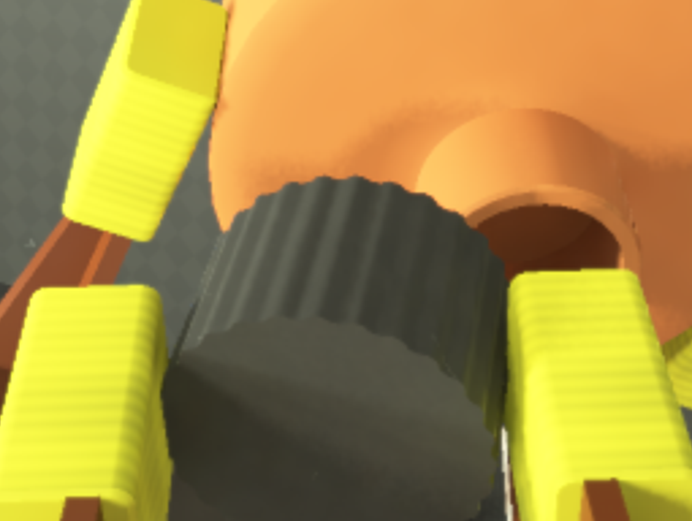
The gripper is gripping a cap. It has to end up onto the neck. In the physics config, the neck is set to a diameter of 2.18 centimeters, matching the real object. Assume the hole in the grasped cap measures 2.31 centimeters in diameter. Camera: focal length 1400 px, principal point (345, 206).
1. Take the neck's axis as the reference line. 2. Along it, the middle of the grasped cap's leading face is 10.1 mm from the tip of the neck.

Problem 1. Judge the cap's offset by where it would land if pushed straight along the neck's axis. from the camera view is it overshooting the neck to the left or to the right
to the left
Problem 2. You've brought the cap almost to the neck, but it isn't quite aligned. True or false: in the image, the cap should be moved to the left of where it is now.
False
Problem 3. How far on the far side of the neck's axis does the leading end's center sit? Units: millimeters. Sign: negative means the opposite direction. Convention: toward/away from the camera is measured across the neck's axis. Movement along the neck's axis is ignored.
-8
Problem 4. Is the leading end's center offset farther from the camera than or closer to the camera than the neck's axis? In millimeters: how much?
8 mm closer
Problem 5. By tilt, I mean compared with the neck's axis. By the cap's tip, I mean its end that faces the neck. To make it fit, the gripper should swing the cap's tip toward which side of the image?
Left
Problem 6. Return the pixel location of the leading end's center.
(361, 300)
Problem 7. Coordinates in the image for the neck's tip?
(534, 276)
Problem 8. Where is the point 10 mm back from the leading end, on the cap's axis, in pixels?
(340, 377)
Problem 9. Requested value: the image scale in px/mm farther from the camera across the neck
7.7
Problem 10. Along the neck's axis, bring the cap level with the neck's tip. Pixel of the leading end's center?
(357, 231)
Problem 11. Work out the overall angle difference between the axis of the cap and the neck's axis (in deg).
12
